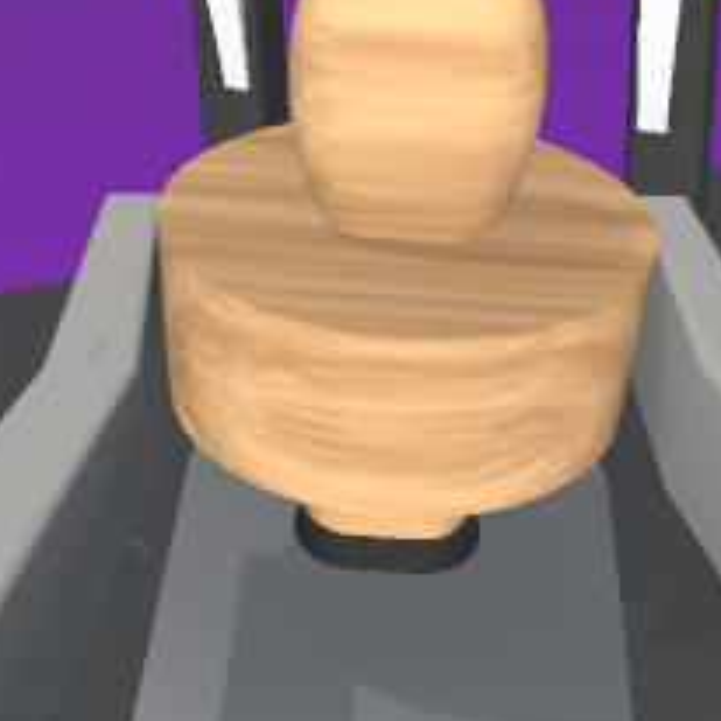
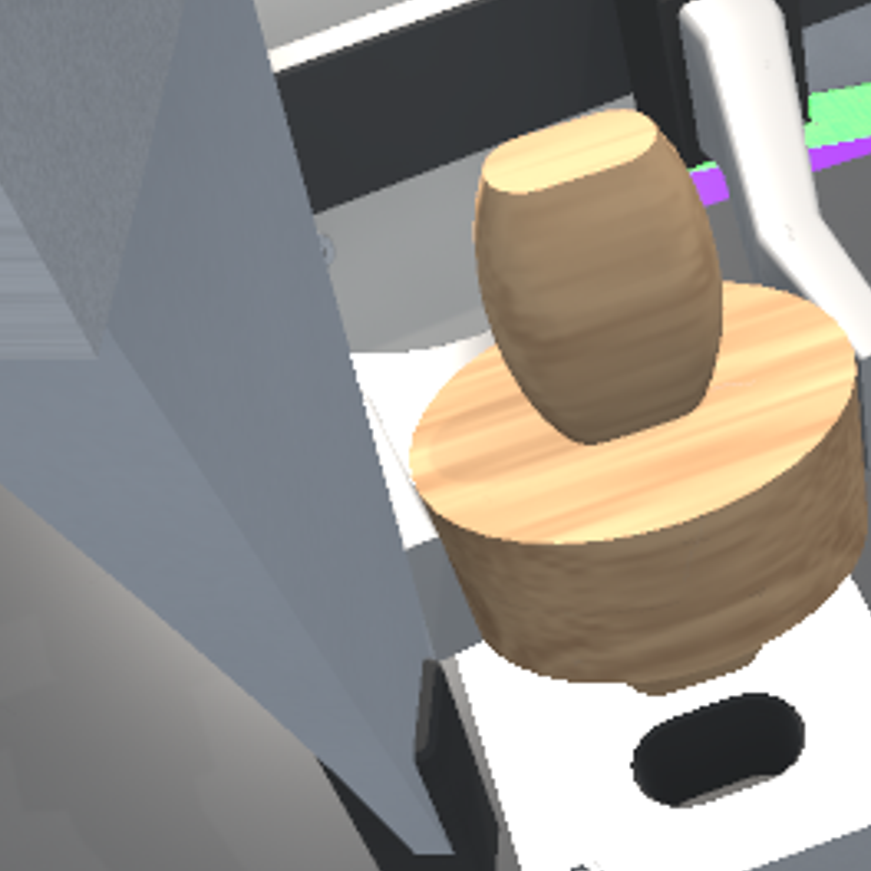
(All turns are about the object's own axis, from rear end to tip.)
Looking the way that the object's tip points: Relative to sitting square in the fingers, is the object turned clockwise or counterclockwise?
clockwise
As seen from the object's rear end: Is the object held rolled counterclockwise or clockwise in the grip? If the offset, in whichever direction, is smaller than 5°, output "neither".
clockwise
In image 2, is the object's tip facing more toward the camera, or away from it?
away
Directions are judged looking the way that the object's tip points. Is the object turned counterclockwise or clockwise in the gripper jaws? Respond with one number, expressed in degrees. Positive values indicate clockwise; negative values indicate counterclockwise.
6
